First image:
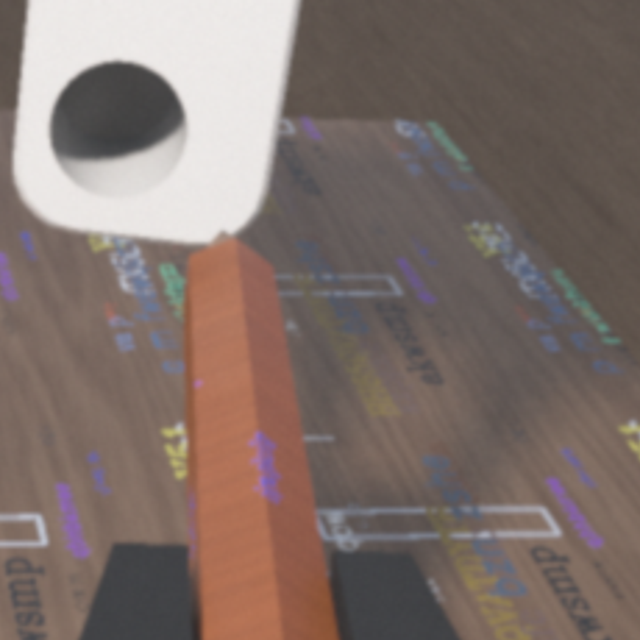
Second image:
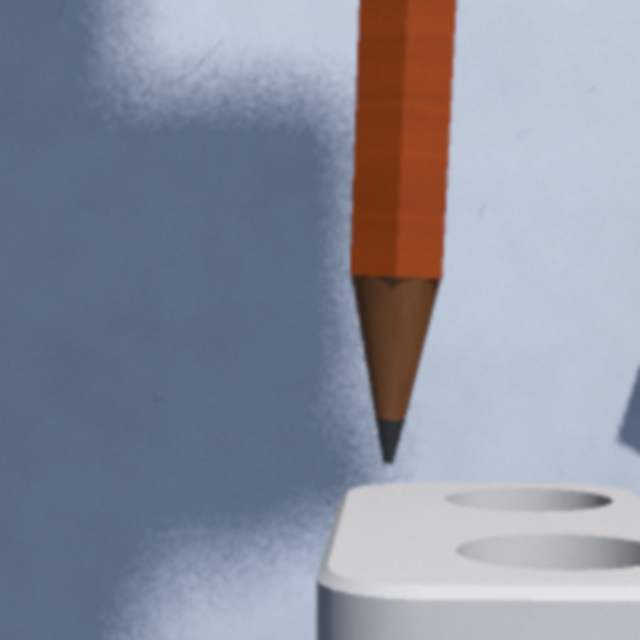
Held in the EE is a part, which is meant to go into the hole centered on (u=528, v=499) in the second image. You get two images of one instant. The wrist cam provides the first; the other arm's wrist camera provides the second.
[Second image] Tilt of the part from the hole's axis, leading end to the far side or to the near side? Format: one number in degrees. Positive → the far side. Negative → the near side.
1

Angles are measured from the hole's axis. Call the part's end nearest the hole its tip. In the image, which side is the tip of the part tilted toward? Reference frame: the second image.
Left

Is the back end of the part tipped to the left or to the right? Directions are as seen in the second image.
right

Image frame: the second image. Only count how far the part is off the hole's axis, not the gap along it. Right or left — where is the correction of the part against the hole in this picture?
Right

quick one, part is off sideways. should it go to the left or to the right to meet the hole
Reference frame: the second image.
to the right

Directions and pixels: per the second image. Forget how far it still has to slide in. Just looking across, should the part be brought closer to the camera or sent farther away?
closer

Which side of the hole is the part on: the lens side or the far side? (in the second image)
the far side
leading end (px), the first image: [222, 234]
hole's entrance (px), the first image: [118, 130]
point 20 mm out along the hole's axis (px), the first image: [120, 180]
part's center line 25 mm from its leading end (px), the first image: [229, 305]
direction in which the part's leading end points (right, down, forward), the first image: [0.03, -0.46, 0.89]
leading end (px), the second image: [388, 463]
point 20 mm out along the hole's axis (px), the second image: [535, 277]
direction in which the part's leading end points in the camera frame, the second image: [-0.04, 0.96, 0.28]
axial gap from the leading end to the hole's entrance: 2.2 mm
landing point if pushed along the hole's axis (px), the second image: [388, 485]
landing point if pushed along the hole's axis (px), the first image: [221, 228]

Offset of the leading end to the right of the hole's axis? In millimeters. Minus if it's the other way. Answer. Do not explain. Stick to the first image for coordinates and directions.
10.1

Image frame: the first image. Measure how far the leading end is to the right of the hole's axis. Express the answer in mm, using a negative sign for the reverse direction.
10.1

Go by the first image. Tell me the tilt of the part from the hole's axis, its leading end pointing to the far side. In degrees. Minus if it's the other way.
1

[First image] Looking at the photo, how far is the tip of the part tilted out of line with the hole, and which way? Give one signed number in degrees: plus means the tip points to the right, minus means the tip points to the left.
2°
